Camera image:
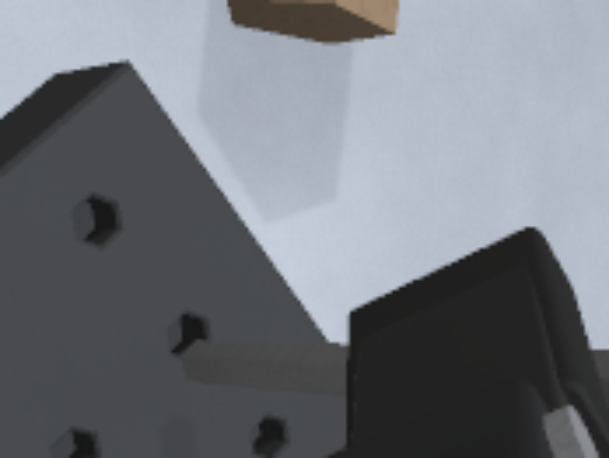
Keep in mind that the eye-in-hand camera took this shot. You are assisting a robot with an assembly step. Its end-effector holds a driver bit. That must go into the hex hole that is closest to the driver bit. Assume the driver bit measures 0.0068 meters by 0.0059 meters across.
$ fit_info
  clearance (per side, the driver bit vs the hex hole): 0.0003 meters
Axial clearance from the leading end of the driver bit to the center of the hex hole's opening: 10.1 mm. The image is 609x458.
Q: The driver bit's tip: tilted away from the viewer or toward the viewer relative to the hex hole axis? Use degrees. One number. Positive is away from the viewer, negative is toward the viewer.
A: 5
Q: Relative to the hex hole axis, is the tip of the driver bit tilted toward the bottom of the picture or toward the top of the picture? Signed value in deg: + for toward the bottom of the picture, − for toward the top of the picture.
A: 5
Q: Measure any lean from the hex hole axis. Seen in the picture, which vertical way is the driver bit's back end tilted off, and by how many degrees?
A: Up, 5°
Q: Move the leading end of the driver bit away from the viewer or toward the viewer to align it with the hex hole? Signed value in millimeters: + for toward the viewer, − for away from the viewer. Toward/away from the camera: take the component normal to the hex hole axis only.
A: -3.5
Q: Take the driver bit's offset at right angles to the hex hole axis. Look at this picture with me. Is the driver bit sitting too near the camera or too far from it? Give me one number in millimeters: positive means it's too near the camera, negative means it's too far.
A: +3.5 mm
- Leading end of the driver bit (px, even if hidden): (199, 361)
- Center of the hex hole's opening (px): (189, 337)
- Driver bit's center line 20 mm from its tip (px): (268, 366)
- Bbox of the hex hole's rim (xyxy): [170, 315, 208, 358]
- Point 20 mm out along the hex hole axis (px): (260, 351)
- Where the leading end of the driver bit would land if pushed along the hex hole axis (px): (165, 353)
